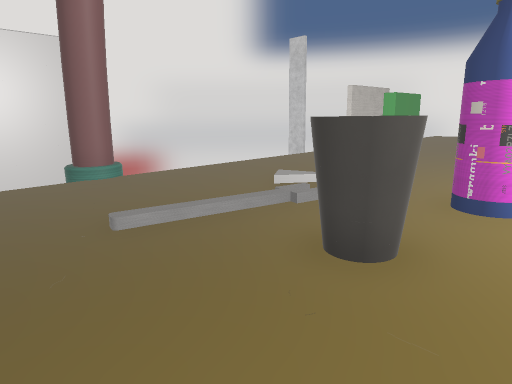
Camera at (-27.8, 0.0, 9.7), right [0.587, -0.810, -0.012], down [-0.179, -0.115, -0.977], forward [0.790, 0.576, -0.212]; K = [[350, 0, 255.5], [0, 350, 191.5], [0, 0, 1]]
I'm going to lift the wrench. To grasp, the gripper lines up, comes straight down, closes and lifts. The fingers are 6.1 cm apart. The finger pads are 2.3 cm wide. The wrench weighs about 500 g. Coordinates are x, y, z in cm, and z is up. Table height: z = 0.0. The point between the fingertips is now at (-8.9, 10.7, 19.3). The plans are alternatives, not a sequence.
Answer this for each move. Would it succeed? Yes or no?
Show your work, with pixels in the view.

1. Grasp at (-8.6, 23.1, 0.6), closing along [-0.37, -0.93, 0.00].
Open fingertips: (160, 215) and (183, 233)
Their height above the table: 0.6 cm
Way in: a finger hits the wrench at (169, 207).
Answer: No

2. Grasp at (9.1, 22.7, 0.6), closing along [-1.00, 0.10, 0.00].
Open fingertips: (266, 193) and (296, 185)
Their height above the table: 0.6 cm
Way in: a finger hits the wrench at (270, 191).
Answer: No

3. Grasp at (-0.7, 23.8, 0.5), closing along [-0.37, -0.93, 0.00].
Open fingertips: (212, 199) and (239, 210)
Their height above the table: 0.5 cm
Way in: clear.
The fingers overlap it by 0.7 cm from their tips.
Width at the pads: 1.9 cm
Once gripped, the pads press on it head-on.
Weight: about 500 g
Center of mass: (238, 202), 1.6 cm horizontally from the middle of where it's gripped
The pads can hold that.
Answer: Yes

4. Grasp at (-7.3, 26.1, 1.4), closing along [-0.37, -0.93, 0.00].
Open fingertips: (151, 200) and (171, 213)
Their height above the table: 1.4 cm
Way in: clear.
Between the pads: nothing. They close 0.3 cm short of it.
Answer: No
